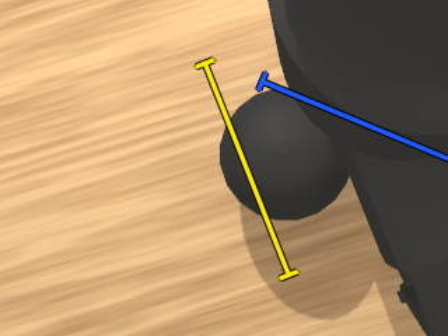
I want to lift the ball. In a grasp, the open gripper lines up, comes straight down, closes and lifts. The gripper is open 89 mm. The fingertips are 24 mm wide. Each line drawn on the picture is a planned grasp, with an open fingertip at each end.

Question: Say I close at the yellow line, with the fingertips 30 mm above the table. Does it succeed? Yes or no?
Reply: Yes
